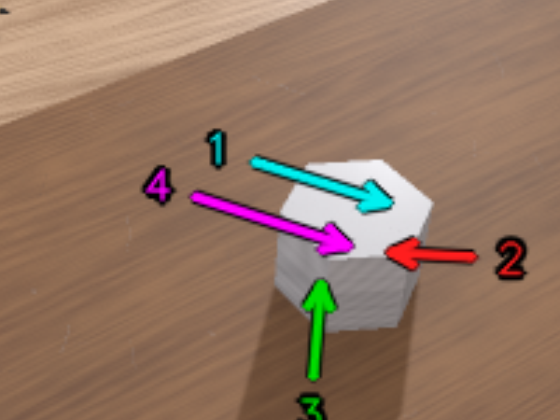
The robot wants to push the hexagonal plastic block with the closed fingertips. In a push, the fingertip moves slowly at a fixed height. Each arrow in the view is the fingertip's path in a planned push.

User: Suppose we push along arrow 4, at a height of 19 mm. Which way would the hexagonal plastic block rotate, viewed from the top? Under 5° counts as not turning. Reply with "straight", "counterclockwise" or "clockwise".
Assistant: straight
